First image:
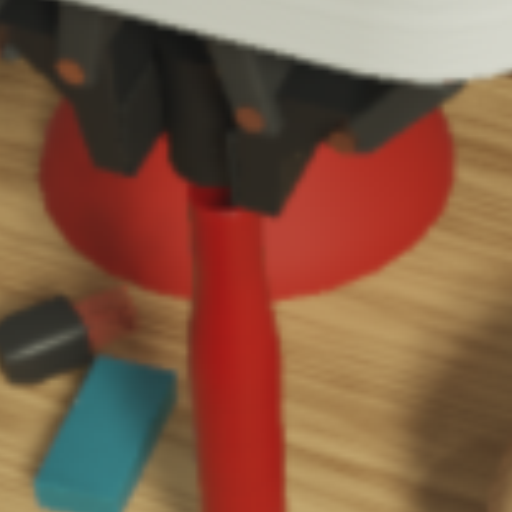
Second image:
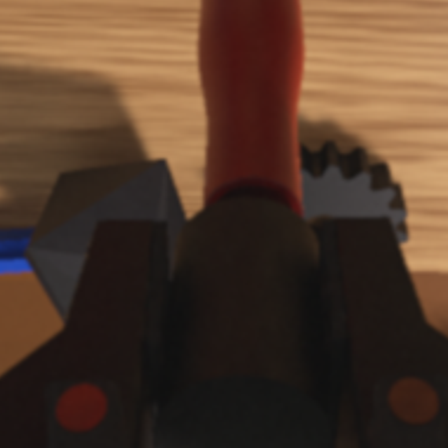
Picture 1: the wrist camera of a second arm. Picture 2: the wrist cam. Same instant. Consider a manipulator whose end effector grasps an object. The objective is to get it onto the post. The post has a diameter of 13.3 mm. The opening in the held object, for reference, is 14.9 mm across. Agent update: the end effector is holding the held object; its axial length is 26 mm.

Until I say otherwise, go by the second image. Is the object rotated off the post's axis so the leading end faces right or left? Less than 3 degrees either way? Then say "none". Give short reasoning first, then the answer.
Leading end at x=246, y=250
20 mm back along its center line: x=243, y=388
If it were straight, that would be at x=246, y=388
The difference has a component of 3.4 px left
At about 9.43 px/mm, that's 3.4 / 9.43 = 0.4 mm
Its rear end leans asin(0.4 / 20) = 1° that way, so its leading end points right
Answer: none
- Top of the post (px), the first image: x=224, y=189
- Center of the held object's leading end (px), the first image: x=219, y=155
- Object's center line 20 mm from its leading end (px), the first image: x=211, y=59
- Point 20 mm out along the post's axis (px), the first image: x=218, y=96
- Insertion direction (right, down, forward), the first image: [0.02, 0.68, 0.74]
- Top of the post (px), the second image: x=252, y=216
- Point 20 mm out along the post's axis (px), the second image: x=253, y=341
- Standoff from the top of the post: 6.7 mm
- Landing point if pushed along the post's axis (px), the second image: x=246, y=213
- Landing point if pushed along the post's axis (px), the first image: x=221, y=186
